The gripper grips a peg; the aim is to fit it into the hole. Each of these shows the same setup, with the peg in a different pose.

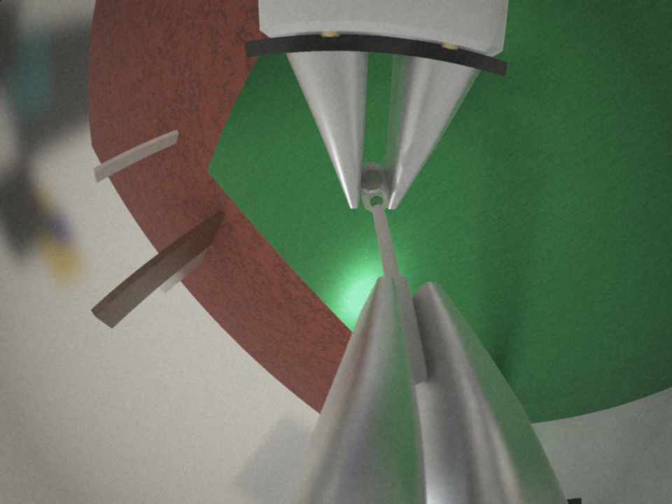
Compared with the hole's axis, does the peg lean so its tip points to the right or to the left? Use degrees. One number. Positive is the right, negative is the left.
0

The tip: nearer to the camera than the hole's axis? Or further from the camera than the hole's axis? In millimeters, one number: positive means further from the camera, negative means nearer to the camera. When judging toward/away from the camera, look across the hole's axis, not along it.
0.0

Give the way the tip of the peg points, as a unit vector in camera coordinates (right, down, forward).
[0.00, -0.67, 0.74]

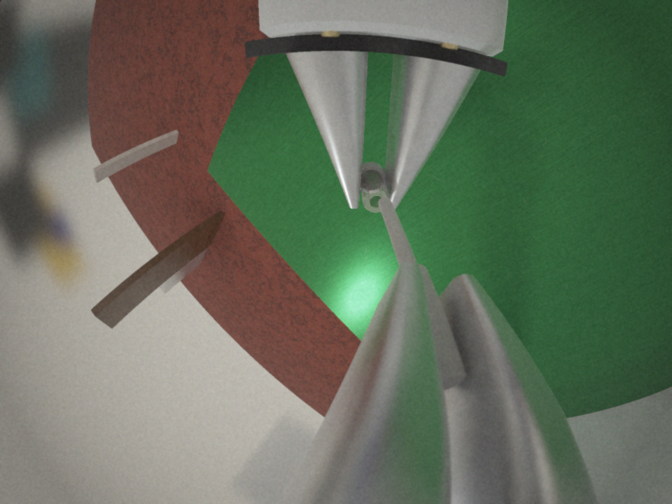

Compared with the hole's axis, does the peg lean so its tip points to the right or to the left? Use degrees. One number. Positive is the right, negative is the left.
-3

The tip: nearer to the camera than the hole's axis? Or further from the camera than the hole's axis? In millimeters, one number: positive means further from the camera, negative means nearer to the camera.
-5.2

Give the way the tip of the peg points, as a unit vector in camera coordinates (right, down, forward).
[-0.04, -0.63, 0.77]

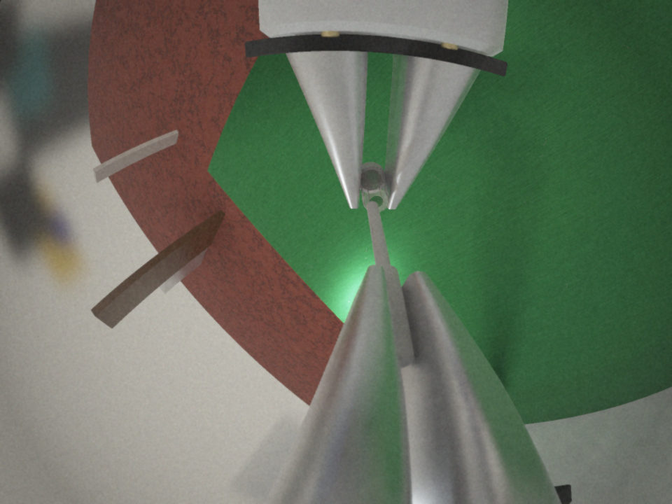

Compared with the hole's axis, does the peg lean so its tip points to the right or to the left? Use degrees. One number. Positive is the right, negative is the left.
0

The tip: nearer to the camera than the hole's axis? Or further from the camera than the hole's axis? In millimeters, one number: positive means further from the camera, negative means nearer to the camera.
1.3

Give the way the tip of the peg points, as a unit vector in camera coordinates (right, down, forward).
[0.00, -0.67, 0.74]

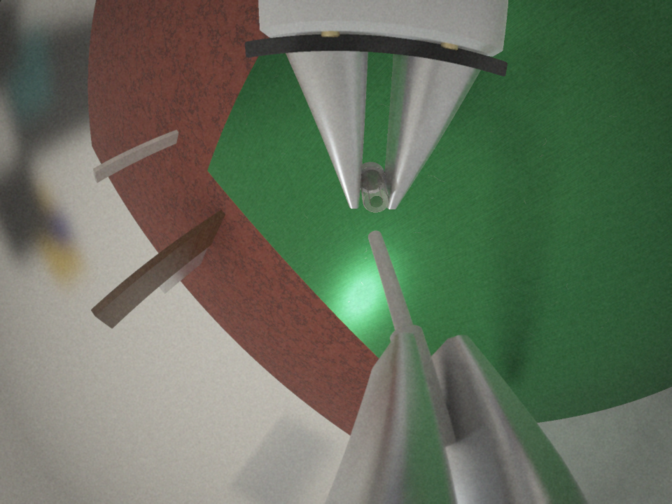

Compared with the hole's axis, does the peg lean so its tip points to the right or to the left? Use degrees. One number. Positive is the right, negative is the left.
-6

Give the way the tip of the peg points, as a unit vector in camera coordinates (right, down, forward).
[-0.11, -0.67, 0.73]

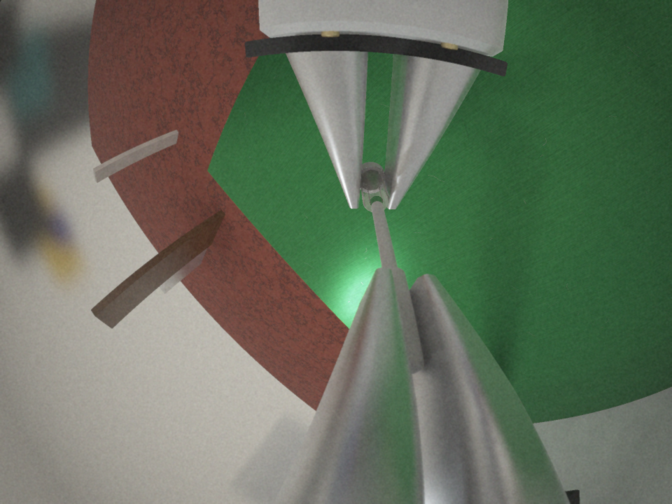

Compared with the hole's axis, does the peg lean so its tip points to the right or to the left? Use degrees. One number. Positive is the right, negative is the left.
0

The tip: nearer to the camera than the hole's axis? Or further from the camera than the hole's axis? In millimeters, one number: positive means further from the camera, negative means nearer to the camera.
0.3

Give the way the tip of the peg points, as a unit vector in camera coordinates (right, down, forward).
[0.00, -0.67, 0.74]

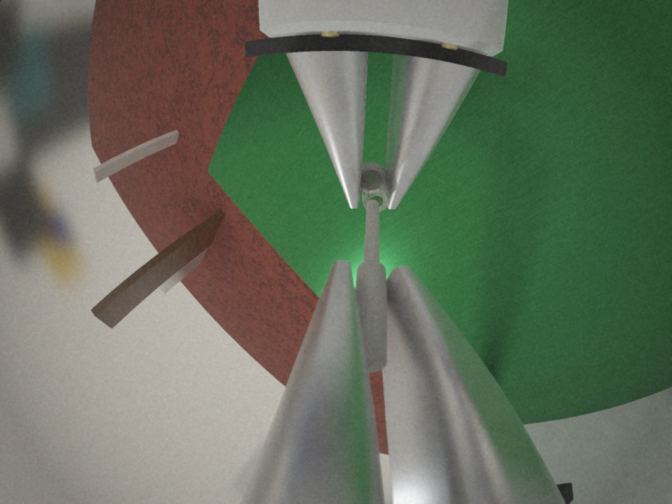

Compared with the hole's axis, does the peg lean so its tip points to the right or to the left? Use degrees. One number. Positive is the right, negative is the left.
6

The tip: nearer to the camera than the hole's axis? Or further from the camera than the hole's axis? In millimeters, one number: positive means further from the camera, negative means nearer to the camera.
-1.1

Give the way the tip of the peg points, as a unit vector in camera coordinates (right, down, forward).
[0.11, -0.64, 0.76]

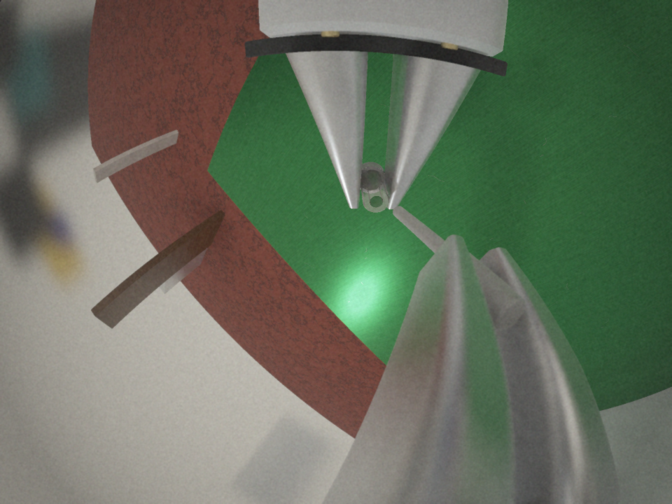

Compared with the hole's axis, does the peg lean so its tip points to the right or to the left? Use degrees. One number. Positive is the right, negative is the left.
-14

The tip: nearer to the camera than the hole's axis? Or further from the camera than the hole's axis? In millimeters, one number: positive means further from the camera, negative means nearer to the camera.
4.2

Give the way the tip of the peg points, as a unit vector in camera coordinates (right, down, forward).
[-0.16, -0.44, 0.88]

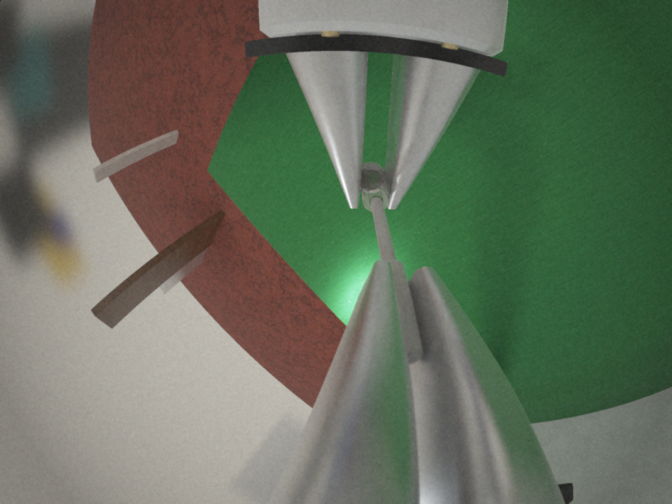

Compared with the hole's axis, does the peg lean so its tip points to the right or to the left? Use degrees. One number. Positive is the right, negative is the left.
0

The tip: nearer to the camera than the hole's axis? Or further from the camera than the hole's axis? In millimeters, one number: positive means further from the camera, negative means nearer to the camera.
-0.2

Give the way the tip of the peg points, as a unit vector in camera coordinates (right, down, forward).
[0.00, -0.67, 0.74]
